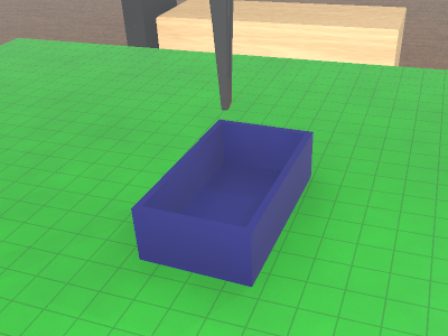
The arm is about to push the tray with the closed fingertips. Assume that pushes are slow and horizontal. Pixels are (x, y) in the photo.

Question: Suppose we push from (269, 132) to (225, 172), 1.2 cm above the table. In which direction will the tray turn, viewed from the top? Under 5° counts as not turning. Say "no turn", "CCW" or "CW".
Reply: CCW
